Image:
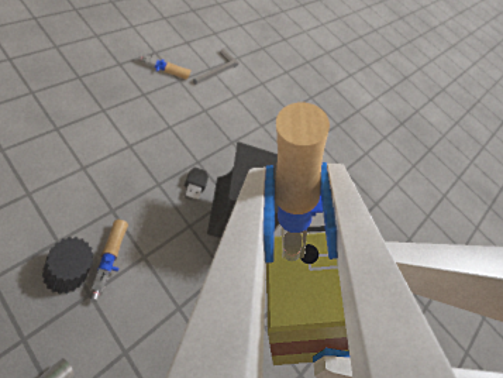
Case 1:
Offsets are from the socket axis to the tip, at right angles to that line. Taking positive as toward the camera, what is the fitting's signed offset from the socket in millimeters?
+3.0 mm
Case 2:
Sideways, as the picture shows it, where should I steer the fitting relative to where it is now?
Further right
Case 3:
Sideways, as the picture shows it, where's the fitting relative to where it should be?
Too far left
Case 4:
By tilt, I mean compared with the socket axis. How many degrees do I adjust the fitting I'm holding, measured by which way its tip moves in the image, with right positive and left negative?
4°
